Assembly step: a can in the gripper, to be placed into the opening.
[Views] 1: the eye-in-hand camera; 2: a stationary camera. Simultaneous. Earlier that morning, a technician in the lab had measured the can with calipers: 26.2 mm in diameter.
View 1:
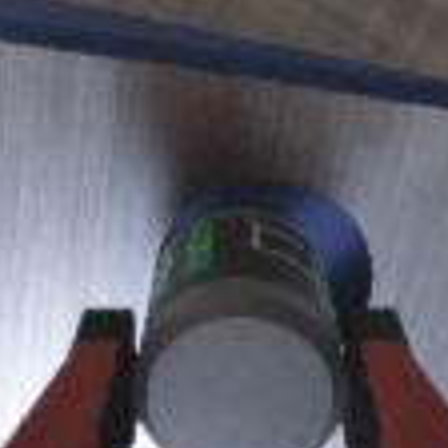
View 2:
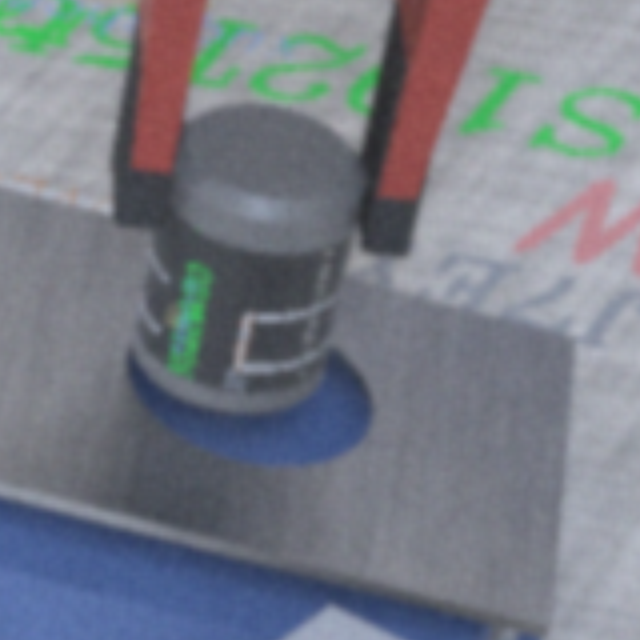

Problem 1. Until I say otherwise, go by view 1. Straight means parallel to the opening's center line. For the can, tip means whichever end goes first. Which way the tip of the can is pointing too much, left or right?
It points too much to the right.
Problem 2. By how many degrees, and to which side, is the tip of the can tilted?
3.8° to the right
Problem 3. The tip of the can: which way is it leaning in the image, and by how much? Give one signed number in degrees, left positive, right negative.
-3.8°
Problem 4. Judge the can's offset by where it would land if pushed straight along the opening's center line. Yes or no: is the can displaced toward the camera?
Yes
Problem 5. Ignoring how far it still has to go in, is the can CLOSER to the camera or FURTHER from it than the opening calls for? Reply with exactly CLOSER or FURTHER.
CLOSER
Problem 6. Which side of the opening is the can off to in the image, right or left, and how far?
Left, 3.6 mm
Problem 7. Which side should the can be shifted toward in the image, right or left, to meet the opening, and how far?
Right, 3.6 mm
